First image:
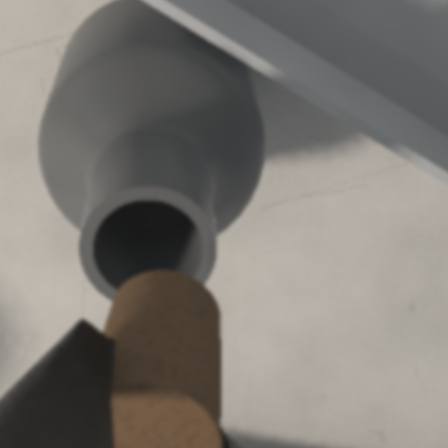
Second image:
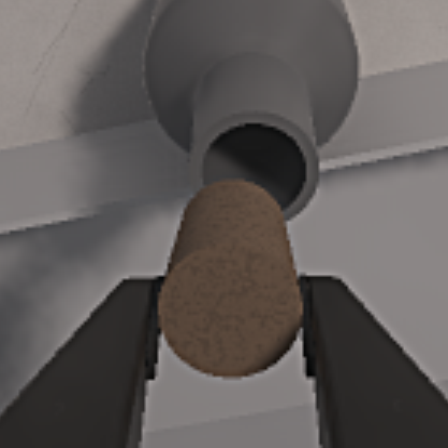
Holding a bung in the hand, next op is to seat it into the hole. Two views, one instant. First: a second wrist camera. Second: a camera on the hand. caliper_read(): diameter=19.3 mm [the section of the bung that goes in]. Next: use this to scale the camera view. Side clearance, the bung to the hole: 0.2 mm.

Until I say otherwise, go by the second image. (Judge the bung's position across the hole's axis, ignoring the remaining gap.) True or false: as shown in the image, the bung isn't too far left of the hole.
False
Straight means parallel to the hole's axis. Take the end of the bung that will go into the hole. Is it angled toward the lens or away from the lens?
Away from the lens
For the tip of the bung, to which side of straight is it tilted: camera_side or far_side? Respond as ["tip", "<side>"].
["tip", "far_side"]
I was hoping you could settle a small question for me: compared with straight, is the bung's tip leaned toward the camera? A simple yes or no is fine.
No
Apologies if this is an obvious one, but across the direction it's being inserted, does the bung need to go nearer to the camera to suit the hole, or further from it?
nearer
